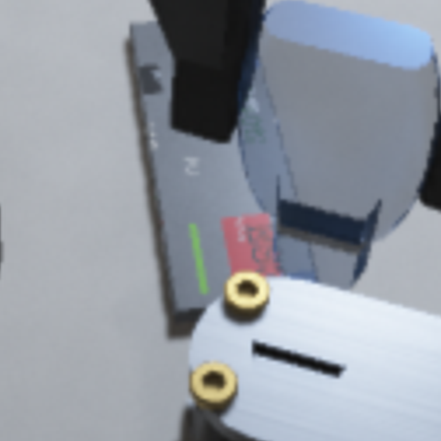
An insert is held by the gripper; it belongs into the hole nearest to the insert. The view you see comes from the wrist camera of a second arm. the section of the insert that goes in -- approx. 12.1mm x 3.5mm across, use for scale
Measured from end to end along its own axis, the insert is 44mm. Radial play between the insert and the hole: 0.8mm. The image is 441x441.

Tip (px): (315, 270)
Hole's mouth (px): (294, 368)
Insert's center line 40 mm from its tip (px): (344, 62)
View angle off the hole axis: 29°
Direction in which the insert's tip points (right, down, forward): [0.09, 0.55, 0.83]
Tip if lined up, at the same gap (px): (311, 282)
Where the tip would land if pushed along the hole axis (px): (298, 357)
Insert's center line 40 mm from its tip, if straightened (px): (358, 34)

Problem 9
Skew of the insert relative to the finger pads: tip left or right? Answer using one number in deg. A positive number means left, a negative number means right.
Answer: -5

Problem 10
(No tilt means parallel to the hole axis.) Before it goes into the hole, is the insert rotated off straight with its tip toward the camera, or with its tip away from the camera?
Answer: It's rotated with its tip away from the camera.

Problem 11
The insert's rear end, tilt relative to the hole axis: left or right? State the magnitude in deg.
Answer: Left, 1°

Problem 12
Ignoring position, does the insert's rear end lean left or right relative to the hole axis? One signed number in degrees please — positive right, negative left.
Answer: -1
